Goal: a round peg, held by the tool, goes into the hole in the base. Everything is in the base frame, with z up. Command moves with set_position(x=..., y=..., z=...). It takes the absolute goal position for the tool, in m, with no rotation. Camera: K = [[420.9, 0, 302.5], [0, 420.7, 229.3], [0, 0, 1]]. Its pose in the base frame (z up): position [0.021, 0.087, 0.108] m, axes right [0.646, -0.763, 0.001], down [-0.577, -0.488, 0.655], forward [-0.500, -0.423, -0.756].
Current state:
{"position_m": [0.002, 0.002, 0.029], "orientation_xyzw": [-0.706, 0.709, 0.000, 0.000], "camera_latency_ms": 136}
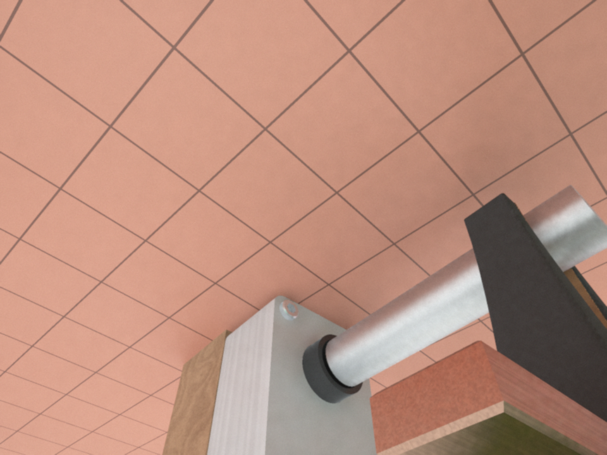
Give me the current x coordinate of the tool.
0.002
